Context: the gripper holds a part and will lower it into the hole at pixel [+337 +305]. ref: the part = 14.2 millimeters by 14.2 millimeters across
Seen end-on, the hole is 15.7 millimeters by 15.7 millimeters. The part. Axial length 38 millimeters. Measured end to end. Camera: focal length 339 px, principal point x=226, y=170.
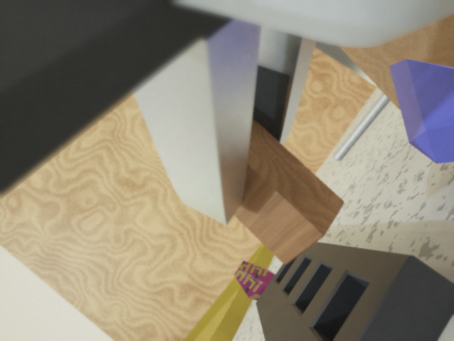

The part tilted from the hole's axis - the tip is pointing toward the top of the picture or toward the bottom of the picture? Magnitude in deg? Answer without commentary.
down, 8°

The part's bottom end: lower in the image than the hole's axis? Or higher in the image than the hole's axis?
higher

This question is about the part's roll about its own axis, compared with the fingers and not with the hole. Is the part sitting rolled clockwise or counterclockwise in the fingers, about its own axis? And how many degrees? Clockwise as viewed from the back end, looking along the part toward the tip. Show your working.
Across its tip, its midline runs from x=298, y=247 to x=334, y=219
Square in the fingers, that would run from x=302, y=242 to x=331, y=223
So it's rolled about 14° counterclockwise
=> counterclockwise, 14°
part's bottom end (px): x=315, y=234
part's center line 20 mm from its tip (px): x=252, y=174
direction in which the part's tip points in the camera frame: [0.71, 0.68, -0.15]
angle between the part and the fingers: 71°
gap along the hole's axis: 13.2 mm
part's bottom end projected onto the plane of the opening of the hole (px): x=365, y=269
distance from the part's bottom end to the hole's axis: 10.4 mm
